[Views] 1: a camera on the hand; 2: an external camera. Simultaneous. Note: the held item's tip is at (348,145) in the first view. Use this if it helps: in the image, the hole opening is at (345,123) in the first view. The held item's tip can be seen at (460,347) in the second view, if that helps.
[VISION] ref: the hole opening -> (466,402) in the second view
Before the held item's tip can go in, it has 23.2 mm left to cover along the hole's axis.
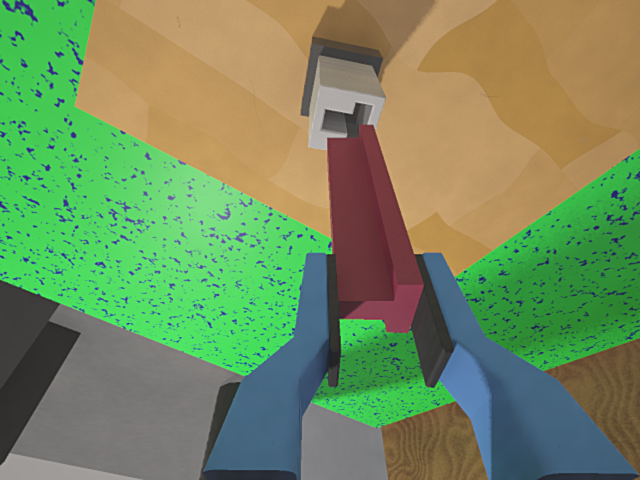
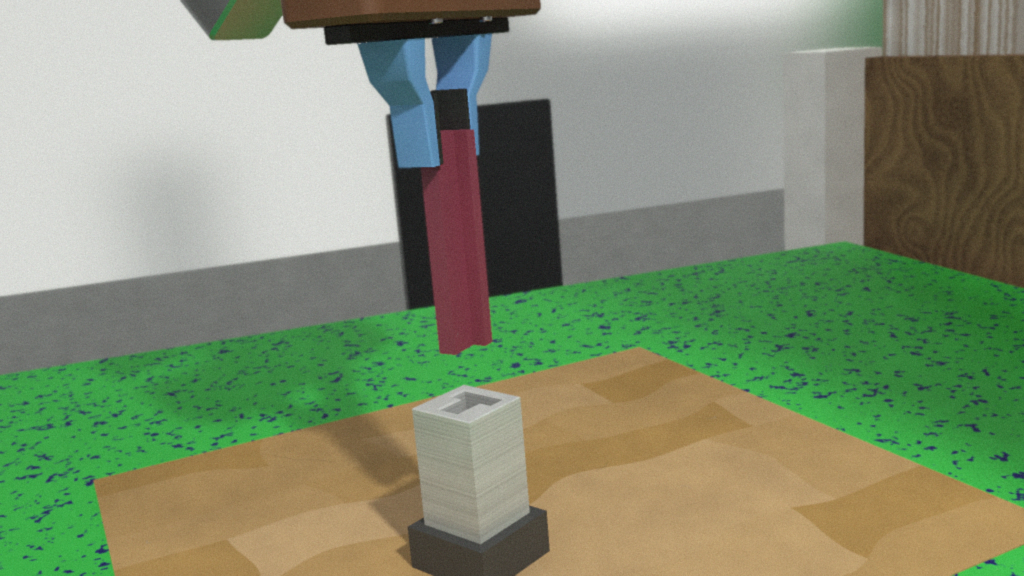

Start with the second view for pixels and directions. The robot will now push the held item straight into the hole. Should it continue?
Not yet. Roll the held item 11° clockwise, as seen from its back end. Then slide it straight in.
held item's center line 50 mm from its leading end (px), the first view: (361,219)
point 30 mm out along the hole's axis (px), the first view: (350,154)
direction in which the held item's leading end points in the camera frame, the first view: [0.01, -0.65, 0.76]
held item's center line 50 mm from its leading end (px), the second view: (448,222)
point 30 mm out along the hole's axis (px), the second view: (459,330)
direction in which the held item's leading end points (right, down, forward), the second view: [0.08, 0.97, 0.24]
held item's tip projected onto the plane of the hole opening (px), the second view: (465,402)
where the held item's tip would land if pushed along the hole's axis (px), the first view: (345,123)
